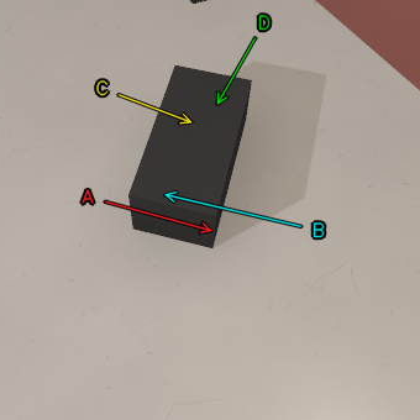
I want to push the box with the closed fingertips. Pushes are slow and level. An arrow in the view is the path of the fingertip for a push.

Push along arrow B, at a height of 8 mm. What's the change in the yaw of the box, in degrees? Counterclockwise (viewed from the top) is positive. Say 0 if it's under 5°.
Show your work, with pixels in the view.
The push goes from [301, 226] to [165, 194].
In the view, it goes mostly left.
The center of mass is at [193, 153]. Projected to the push's height, it's at [192, 164].
The push's line passes below the center of mass.
Pushing left, below the center of mass, turns it clockwise.
Answer: -39
